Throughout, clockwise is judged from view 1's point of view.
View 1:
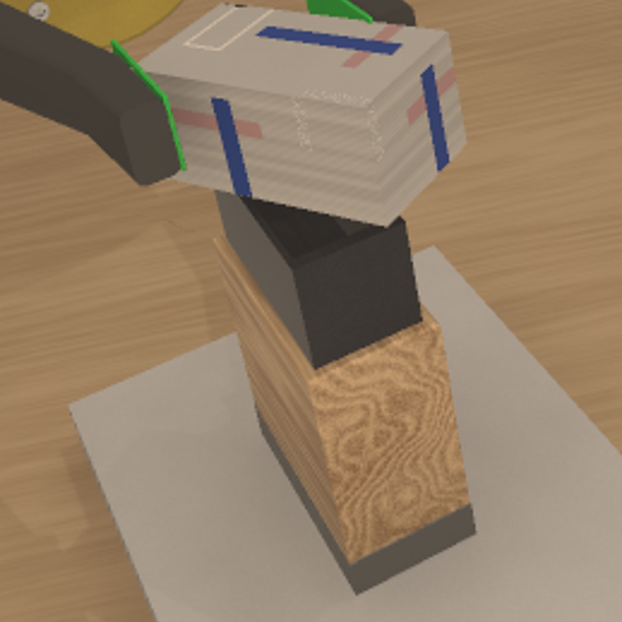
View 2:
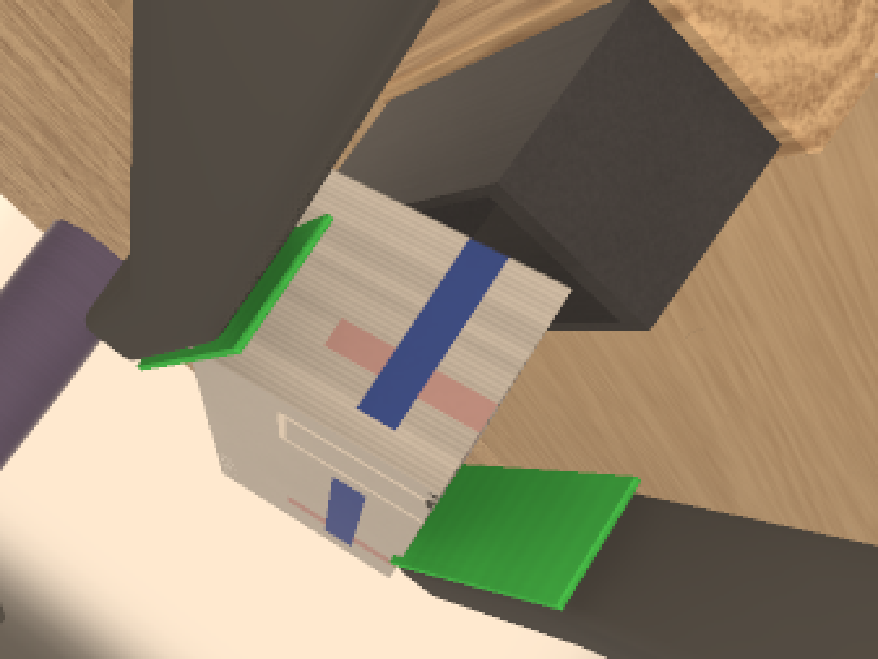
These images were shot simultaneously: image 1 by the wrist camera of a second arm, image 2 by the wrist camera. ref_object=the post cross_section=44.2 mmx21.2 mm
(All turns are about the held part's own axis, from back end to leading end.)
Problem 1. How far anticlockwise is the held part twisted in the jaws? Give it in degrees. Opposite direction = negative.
30
